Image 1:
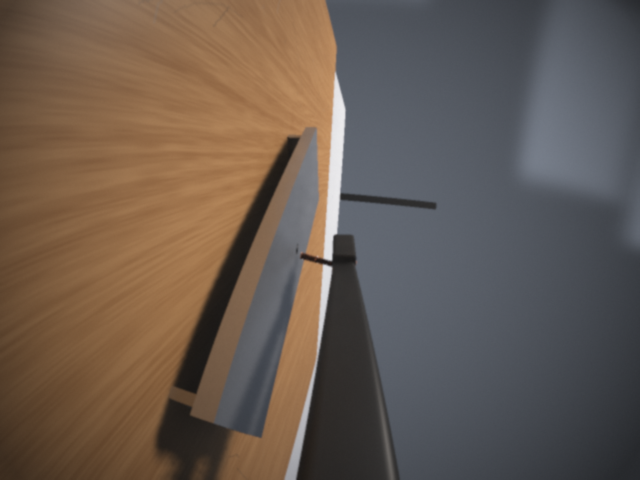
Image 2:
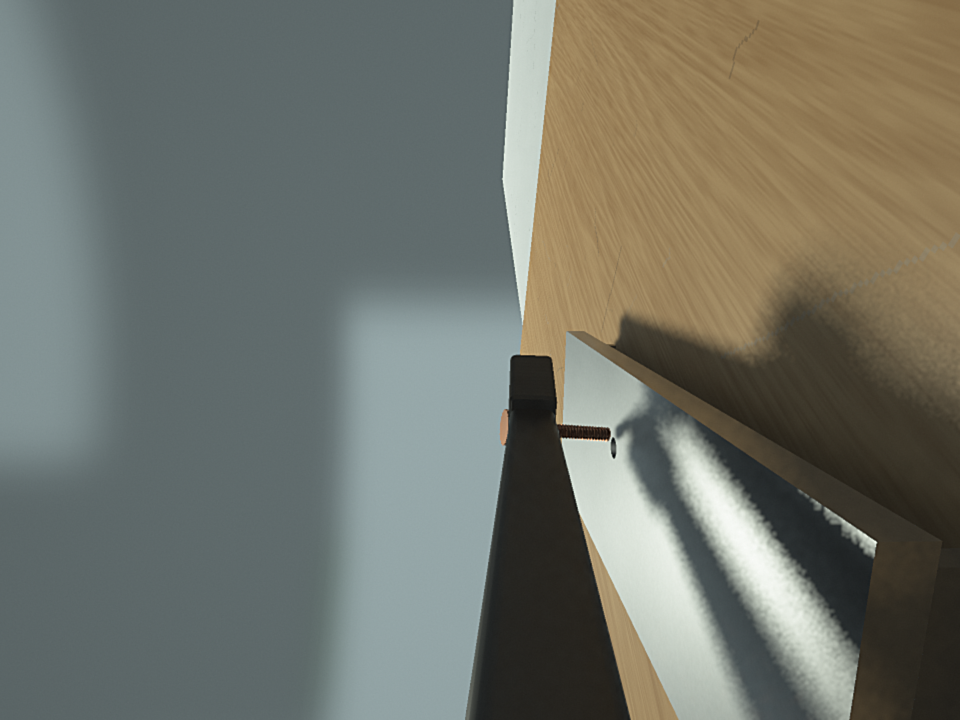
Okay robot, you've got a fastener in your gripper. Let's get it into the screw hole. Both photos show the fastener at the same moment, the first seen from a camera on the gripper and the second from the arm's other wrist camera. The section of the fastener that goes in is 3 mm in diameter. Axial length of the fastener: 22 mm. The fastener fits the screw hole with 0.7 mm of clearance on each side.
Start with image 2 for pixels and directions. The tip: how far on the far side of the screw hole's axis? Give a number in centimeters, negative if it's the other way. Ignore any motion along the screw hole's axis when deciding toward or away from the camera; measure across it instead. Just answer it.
-0.14

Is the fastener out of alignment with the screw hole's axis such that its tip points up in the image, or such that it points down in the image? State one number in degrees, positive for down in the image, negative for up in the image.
4

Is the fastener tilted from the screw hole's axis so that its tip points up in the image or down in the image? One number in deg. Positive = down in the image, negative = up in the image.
4

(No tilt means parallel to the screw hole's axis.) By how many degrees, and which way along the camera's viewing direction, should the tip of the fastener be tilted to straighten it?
8° toward the camera

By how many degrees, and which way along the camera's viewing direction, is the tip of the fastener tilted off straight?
8° away from the camera
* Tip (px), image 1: (300, 255)
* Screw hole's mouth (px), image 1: (297, 249)
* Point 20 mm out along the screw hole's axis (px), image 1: (348, 254)
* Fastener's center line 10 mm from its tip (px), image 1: (325, 262)
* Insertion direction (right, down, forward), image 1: [-0.99, -0.09, 0.13]
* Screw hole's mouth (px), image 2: (613, 447)
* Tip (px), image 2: (608, 434)
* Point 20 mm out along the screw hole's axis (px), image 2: (517, 448)
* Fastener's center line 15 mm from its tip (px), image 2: (537, 429)
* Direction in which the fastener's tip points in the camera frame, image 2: [0.98, 0.09, 0.18]
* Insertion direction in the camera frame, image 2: [1.00, 0.00, 0.04]
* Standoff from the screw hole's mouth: 0.14 cm
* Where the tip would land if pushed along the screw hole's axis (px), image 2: (614, 434)
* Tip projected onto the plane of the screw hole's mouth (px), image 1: (297, 255)
